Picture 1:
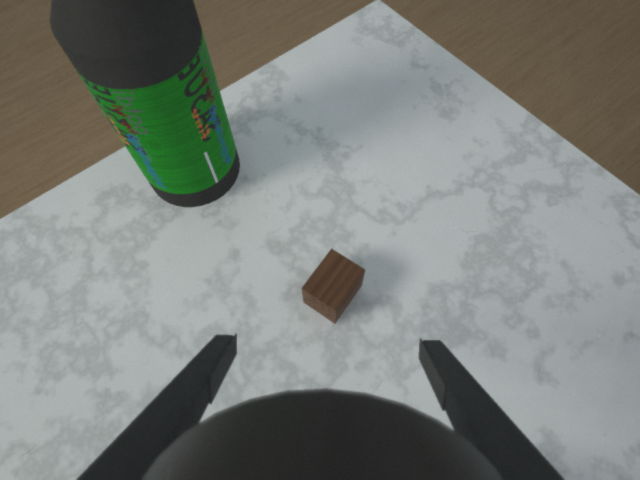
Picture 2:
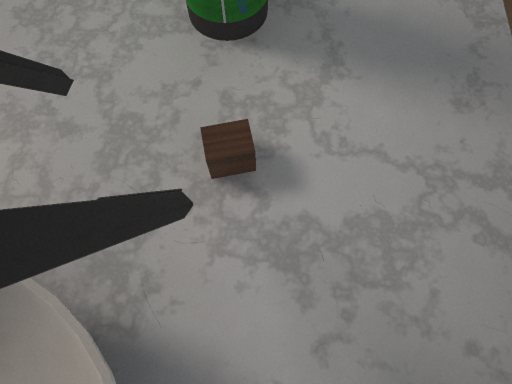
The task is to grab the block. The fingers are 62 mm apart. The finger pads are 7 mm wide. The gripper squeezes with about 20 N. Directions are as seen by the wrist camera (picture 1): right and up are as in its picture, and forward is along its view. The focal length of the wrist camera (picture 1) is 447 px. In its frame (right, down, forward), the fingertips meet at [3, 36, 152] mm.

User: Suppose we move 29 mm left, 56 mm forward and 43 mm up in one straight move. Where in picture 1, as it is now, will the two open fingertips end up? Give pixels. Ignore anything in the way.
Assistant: [197, 224] and [329, 227]

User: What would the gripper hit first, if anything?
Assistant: Nothing

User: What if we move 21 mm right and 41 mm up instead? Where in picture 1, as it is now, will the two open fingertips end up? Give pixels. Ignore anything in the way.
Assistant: [299, 224] and [481, 227]

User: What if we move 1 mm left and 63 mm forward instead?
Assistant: [259, 313] and [387, 316]
